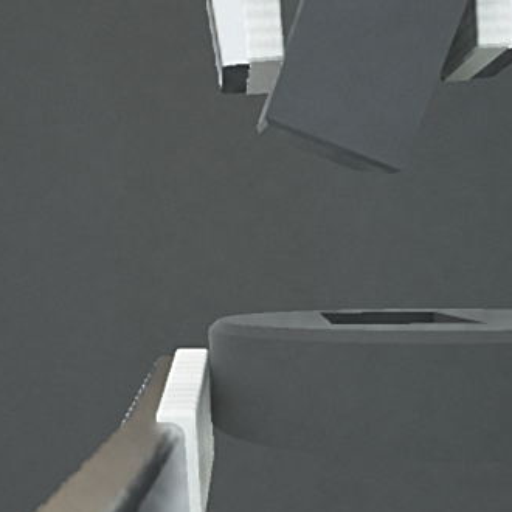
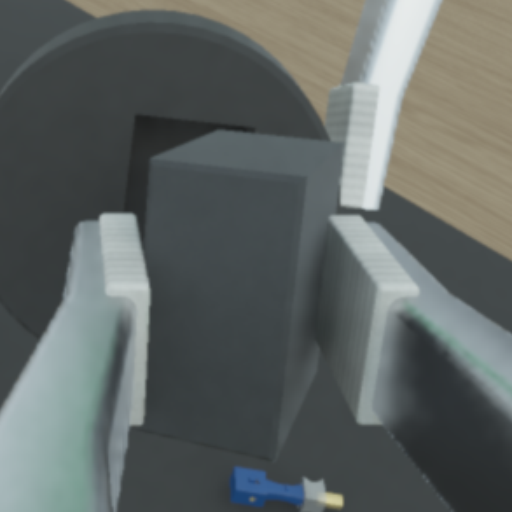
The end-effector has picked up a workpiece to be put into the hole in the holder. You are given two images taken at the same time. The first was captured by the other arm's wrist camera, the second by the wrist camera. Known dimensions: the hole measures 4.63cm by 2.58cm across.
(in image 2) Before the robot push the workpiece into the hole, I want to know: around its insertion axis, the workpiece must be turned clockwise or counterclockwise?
Clockwise
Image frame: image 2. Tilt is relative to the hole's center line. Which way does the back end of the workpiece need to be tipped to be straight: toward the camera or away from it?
The back end needs to be tipped away from the camera.
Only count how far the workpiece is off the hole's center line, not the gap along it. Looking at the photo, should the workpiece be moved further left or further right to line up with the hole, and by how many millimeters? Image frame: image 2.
Further left, 16.3 mm
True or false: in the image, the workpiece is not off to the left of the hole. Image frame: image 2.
True
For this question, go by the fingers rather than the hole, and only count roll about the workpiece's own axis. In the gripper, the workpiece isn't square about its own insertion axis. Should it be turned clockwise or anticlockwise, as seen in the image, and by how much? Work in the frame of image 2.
anticlockwise, 2°
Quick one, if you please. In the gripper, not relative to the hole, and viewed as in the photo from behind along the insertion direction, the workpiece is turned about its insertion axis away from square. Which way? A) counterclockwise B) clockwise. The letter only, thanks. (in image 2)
B
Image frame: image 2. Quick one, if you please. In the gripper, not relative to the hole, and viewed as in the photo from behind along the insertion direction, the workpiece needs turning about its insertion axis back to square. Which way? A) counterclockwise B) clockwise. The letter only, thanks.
A
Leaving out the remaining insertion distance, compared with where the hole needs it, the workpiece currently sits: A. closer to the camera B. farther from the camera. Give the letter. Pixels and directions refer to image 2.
A
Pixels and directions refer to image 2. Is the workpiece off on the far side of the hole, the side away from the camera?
No
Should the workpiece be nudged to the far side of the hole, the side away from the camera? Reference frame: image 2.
Yes
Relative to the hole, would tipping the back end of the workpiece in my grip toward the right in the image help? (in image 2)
Yes
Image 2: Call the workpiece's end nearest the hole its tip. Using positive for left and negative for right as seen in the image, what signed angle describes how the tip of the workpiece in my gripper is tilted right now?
-17°
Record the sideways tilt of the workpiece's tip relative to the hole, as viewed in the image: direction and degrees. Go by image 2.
Right, 17°
